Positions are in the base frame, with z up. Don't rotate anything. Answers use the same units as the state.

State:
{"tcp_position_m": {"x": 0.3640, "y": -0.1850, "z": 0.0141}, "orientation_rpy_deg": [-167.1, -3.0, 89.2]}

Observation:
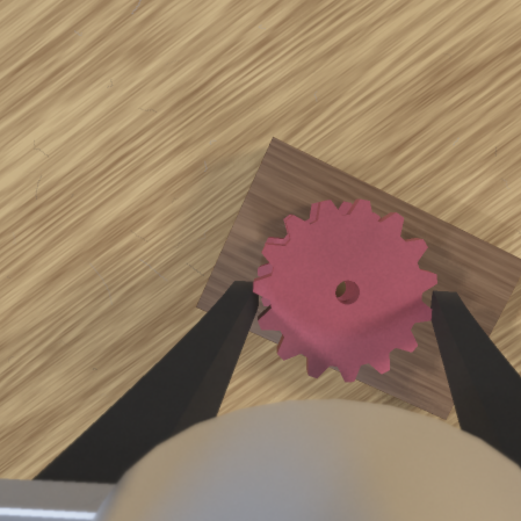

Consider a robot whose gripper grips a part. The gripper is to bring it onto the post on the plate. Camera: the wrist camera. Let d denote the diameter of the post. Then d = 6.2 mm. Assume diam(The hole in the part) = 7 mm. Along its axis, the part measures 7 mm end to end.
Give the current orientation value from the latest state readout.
[-167.1, -3.0, 89.2]
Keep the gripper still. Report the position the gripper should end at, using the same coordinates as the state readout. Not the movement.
{"x": 0.3640, "y": -0.1850, "z": 0.0141}
